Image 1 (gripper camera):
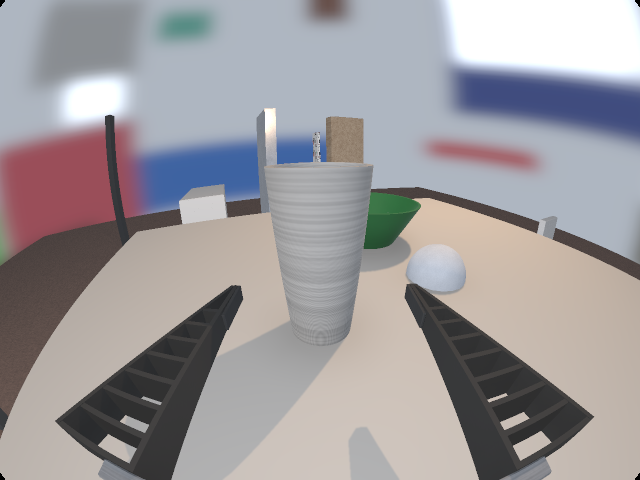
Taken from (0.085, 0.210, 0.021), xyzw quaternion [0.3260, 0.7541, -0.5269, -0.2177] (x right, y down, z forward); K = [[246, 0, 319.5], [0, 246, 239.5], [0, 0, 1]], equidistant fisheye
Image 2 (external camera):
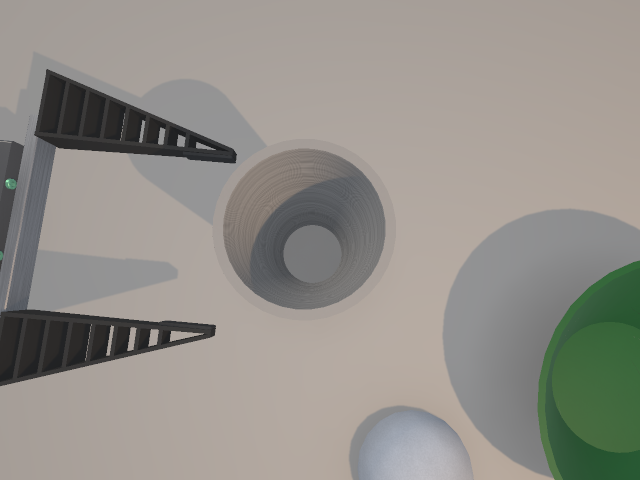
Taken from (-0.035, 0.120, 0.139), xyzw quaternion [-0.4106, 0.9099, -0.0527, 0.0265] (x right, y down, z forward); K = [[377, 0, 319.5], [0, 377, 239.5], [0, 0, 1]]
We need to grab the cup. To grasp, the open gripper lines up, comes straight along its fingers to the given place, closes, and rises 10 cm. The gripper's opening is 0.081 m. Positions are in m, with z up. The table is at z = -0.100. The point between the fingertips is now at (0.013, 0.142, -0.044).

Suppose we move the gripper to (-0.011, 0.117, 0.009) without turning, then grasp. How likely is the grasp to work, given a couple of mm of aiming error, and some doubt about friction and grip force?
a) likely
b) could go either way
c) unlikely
a
